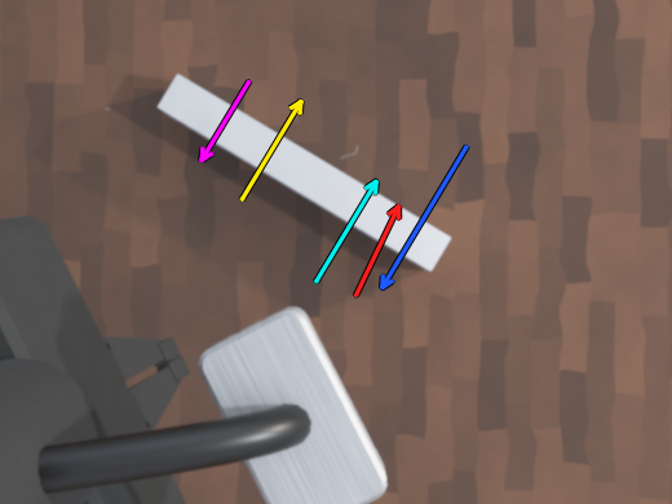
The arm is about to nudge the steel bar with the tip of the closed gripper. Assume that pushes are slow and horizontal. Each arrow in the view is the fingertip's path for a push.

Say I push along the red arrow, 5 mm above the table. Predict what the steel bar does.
It slides, and turns counterclockwise by about 15° (seen from above).
